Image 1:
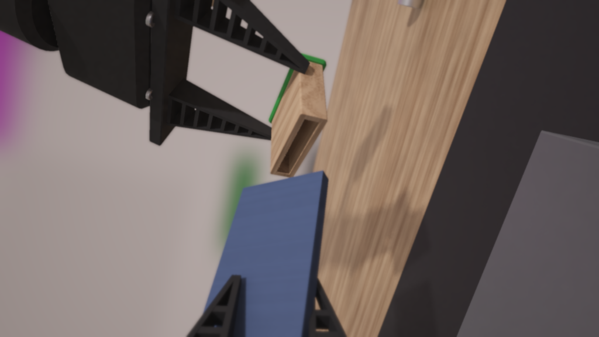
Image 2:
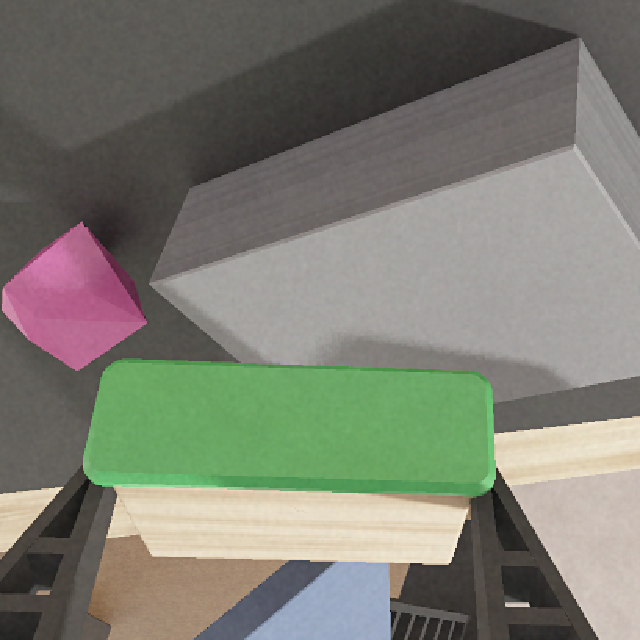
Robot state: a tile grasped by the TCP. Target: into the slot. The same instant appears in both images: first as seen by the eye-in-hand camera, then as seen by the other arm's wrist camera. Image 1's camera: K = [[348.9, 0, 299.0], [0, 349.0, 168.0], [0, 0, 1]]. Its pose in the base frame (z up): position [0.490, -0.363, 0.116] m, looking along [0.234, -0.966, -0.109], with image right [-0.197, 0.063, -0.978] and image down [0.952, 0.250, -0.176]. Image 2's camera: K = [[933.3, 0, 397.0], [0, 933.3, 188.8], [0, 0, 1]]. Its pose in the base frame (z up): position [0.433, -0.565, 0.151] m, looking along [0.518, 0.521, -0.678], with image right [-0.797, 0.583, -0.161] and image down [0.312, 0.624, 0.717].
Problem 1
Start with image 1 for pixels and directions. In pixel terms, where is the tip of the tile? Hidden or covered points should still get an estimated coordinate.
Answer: [284, 183]

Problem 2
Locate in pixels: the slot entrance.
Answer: [296, 149]

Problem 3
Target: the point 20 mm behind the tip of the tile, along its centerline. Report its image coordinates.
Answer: [273, 233]

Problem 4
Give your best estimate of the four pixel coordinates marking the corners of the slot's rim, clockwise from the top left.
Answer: [304, 119], [319, 123], [289, 174], [276, 172]

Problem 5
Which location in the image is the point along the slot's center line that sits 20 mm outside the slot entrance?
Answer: [297, 197]

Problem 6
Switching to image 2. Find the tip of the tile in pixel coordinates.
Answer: [288, 581]

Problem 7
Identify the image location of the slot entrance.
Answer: [304, 519]

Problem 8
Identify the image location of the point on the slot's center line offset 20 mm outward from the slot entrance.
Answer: [308, 565]

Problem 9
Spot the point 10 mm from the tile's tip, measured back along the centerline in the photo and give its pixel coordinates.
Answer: [294, 614]

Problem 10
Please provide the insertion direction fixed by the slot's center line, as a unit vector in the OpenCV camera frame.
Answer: [0.05, -0.60, -0.80]

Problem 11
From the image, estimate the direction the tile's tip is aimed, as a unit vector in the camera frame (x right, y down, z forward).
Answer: [-0.01, -0.75, -0.67]

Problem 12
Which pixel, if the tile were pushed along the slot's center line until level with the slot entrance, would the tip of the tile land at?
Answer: [283, 550]

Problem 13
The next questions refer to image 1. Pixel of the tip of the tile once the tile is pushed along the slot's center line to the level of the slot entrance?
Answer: [284, 151]

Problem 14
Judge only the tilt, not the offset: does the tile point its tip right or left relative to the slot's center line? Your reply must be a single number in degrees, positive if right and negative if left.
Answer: +10

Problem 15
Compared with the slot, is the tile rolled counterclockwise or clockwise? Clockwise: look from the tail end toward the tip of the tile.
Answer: clockwise

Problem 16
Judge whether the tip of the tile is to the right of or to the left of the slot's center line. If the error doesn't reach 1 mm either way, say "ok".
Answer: left

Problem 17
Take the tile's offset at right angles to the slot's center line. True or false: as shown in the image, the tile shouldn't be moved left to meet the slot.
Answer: True

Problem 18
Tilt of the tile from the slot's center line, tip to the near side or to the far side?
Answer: far side

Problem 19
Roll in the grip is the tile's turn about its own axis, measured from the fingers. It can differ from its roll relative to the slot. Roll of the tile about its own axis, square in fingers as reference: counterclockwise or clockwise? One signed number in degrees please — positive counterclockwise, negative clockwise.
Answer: +28

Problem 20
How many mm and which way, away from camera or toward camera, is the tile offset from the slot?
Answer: 1 mm away from the camera.

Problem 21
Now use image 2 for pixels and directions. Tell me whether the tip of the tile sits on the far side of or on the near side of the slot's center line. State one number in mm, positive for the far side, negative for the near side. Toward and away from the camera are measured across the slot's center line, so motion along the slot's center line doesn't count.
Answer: -3

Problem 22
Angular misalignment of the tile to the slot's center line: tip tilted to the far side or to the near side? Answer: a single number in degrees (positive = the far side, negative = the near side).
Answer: +12

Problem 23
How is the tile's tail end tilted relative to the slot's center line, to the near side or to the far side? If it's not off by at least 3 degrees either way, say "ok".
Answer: near side
